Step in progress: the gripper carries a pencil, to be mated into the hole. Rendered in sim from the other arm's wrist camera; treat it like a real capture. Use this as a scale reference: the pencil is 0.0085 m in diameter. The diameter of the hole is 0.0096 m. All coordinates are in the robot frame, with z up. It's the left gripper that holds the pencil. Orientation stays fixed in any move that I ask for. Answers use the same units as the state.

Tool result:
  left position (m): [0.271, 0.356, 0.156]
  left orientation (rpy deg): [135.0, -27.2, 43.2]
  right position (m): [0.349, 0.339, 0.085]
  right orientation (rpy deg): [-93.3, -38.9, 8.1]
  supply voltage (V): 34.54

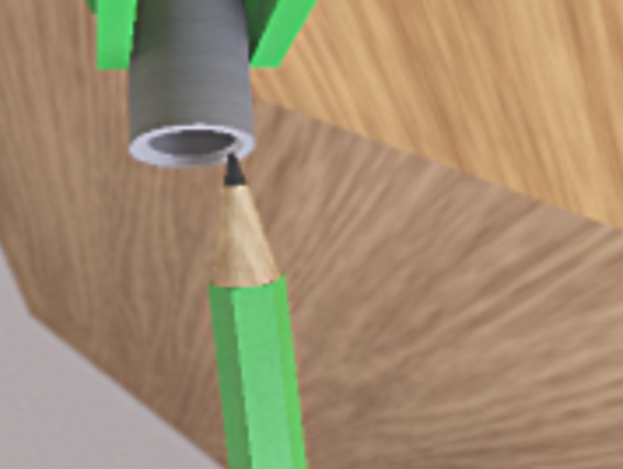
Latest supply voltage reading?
34.54 V

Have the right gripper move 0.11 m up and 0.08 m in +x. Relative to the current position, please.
[0.080, 0.000, 0.110]
